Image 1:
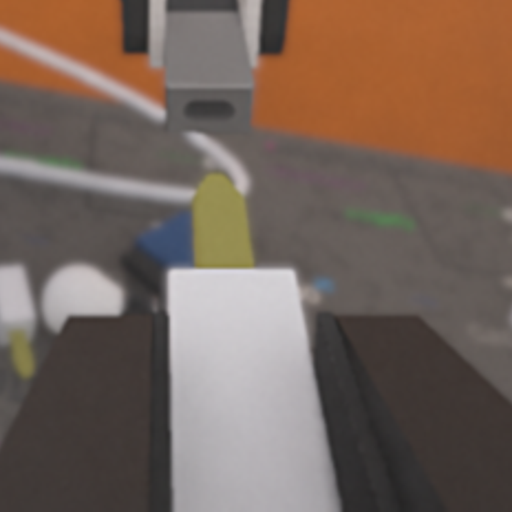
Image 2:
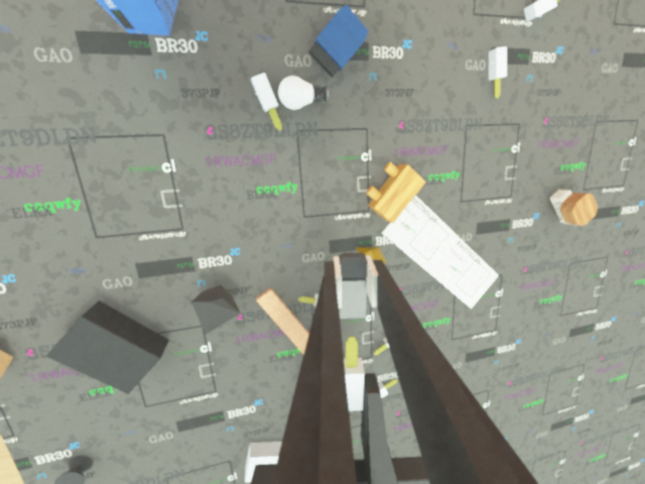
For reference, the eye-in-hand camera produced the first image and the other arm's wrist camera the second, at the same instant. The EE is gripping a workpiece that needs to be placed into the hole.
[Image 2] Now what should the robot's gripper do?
It's lined up and straight, so slide it straight in.
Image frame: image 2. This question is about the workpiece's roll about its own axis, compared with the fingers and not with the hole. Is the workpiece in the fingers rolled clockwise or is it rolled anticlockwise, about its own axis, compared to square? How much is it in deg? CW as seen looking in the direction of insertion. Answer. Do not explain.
0°
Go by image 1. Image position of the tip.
(215, 177)
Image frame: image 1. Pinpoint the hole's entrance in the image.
(209, 111)
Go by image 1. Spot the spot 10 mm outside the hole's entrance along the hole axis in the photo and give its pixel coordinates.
(214, 166)
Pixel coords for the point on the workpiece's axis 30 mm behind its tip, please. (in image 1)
(243, 471)
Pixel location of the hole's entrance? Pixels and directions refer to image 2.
(352, 313)
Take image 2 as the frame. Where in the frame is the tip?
(351, 336)
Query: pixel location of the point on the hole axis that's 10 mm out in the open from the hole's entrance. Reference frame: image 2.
(351, 332)
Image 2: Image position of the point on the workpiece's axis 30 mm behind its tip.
(351, 387)
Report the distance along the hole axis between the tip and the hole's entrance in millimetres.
12.0 mm
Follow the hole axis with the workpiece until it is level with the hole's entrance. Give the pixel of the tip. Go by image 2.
(352, 313)
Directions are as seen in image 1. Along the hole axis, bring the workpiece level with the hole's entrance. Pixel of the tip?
(209, 109)
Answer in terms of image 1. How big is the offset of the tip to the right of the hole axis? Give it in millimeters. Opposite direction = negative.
0.1
